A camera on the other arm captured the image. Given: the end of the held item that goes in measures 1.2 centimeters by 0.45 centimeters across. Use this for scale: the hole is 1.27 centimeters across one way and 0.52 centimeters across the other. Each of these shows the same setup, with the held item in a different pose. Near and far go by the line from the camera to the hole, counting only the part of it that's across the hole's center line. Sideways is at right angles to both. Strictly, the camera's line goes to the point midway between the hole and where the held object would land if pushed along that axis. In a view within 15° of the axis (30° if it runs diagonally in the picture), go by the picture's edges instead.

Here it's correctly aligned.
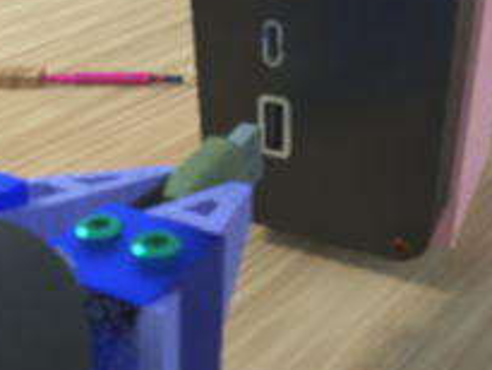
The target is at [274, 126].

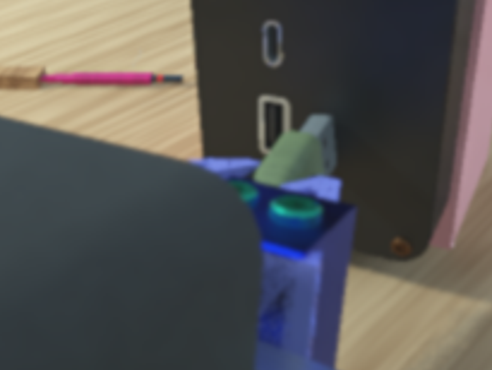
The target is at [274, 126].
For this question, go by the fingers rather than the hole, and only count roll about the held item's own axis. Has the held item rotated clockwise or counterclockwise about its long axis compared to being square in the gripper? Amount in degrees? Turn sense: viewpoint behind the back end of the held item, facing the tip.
5° counterclockwise
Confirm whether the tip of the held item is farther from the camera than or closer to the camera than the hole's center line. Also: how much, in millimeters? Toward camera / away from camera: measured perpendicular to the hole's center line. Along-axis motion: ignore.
6.5 mm closer
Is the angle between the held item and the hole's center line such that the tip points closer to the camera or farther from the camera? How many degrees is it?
2° closer
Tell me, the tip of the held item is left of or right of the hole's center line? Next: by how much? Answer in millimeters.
10.1 mm right
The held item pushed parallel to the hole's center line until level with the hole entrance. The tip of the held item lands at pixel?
[325, 138]

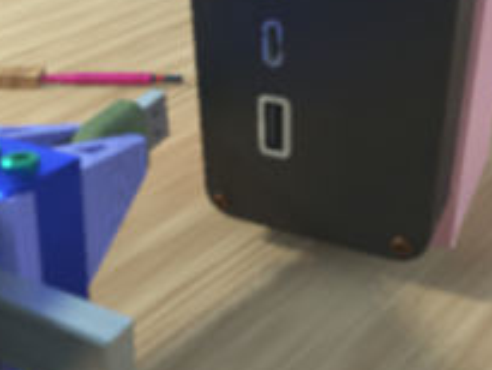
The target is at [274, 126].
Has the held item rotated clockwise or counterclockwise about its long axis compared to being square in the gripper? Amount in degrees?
0°
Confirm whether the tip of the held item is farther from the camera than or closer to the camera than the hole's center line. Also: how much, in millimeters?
21.2 mm farther
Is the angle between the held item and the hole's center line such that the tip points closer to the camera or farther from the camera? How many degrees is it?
0°
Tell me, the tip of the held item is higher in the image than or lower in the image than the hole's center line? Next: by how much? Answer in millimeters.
20.4 mm higher
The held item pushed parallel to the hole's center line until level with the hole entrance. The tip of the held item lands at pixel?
[164, 109]

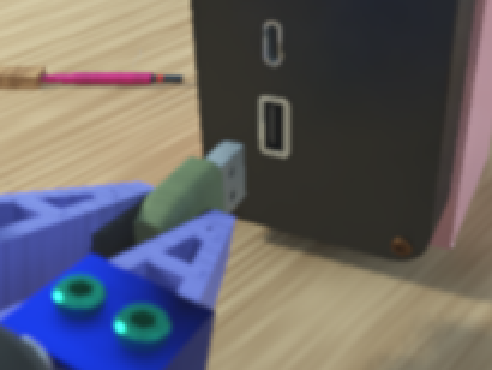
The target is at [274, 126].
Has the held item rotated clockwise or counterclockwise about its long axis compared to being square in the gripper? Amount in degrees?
7° counterclockwise
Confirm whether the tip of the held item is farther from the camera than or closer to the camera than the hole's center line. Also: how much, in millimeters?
0.3 mm closer
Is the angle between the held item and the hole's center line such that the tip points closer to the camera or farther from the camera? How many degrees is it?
0°
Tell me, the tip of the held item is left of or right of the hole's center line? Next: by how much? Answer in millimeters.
0.0 mm
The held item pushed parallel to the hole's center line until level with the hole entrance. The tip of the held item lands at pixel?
[274, 126]

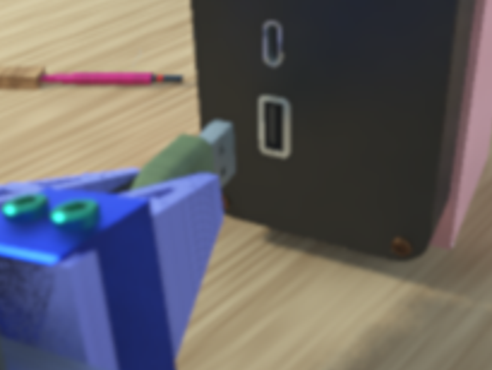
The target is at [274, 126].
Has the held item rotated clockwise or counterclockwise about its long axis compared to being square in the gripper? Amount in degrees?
9° clockwise
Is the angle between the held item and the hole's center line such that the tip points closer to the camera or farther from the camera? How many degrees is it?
0°
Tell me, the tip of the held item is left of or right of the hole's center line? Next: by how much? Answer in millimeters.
4.6 mm left
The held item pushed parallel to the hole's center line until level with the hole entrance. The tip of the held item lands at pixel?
[253, 119]

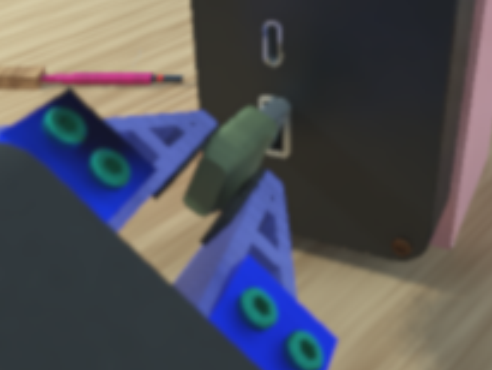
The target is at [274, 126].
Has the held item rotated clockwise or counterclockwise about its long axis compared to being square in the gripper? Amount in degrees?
17° counterclockwise
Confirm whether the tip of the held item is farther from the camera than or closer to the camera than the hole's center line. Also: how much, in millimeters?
1.3 mm closer
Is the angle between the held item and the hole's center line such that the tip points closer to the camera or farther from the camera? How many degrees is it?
1° farther
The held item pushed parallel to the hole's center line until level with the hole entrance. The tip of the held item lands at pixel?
[274, 120]

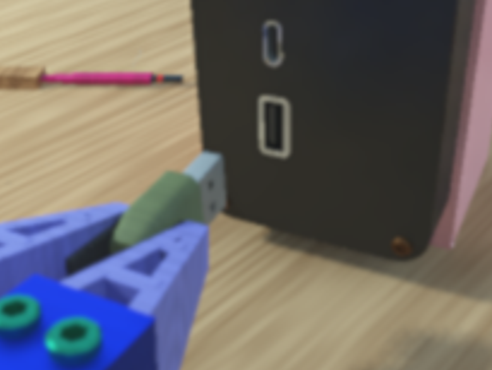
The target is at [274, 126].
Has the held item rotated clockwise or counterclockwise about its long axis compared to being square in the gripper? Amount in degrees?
0°
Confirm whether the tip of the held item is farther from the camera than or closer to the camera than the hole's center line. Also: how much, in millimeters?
1.4 mm farther
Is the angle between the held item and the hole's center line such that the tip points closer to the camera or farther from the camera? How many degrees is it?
1° closer
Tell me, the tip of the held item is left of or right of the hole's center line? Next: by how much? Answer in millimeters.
1.5 mm left
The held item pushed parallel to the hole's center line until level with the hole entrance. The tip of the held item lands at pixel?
[265, 126]

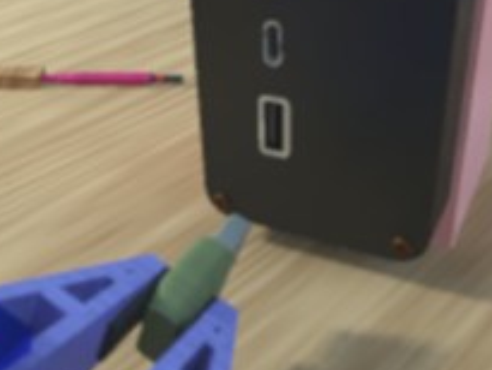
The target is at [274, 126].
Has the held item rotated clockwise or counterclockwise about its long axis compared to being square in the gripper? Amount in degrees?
0°
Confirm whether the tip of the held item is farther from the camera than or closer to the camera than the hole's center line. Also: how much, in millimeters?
9.4 mm farther
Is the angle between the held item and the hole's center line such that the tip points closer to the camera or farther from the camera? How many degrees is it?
0°
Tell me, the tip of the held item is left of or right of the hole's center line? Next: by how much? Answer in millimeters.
9.5 mm right
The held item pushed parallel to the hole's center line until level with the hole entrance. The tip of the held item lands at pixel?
[284, 178]
